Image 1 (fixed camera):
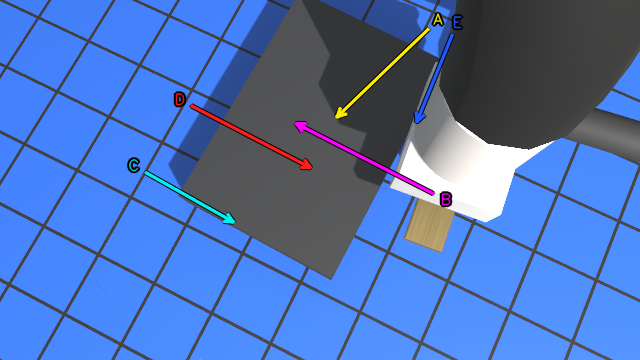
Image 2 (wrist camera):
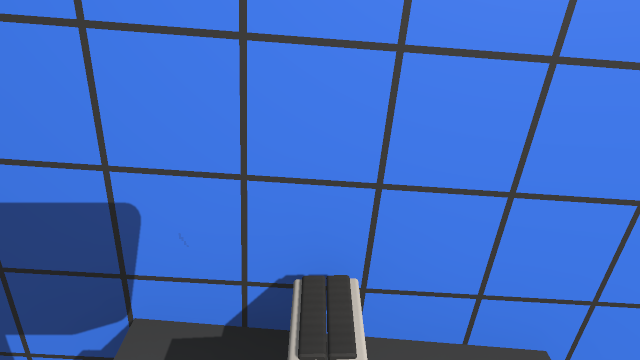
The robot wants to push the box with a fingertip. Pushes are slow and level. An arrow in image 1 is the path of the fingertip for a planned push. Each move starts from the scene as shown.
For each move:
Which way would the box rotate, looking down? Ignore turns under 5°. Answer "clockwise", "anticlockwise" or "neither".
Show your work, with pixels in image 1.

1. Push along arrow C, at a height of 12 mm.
Center of mass: (315, 132)
Path: (146, 172) to (233, 221)
Looking along the push, its line passes 71 mm right of the center of mass.
Pushing on the right turns it counterclockwise.
Answer: anticlockwise

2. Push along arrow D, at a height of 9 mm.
Center of mass: (315, 132)
Path: (191, 105) to (310, 167)
Looking along the push, its line passes 20 mm right of the center of mass.
Pushing on the right turns it counterclockwise.
Answer: anticlockwise
